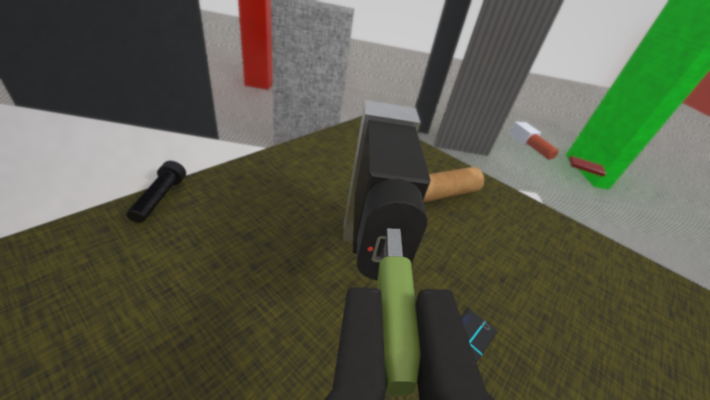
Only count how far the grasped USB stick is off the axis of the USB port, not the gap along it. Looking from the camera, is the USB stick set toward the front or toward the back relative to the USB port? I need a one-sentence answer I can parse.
It is set toward the front.

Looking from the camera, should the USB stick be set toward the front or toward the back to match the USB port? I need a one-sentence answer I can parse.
It should be set toward the back.

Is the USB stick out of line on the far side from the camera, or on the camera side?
On the camera side, 11.4 mm.

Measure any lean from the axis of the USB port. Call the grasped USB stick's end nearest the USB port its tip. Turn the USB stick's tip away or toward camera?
away

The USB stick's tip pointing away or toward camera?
toward

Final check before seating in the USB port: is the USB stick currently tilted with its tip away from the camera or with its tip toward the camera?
It is tilted with its tip 5° toward the camera.

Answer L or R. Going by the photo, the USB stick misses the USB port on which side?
R

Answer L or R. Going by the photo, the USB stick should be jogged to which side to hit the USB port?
L

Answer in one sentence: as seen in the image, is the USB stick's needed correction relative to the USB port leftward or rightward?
Its needed correction is leftward.

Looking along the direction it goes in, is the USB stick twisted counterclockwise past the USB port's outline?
Yes.
